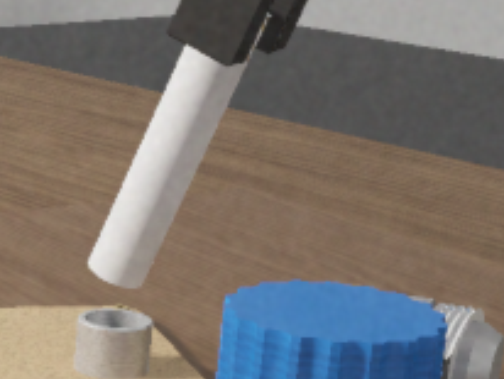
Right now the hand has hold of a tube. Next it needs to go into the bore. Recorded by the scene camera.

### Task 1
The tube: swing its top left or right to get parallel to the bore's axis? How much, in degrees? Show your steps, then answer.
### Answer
Lower end at (115, 272)
50 mm back along its center line: (199, 90)
If it were straight, that would be at (131, 68)
The difference has a component of 69.0 px right
At about 4.35 px/mm, that's 69.0 / 4.35 = 15.9 mm
Its top leans asin(15.9 / 50) = 19° that way, so its lower end points left
Final answer: Left, 19°

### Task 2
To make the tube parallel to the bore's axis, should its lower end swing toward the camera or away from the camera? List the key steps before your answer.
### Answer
If it were straight, the tube would be seen about 75° from end-on
It's seen about 66° from end-on
Its top leans 75 - 66 = 9° toward the camera, so its lower end points away from the camera
Final answer: Toward
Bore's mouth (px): (115, 318)
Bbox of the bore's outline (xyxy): [85, 310, 145, 327]
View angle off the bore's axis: 73°
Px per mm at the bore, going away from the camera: 1.2
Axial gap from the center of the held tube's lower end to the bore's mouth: 12.6 mm
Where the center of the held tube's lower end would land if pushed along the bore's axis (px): (111, 321)
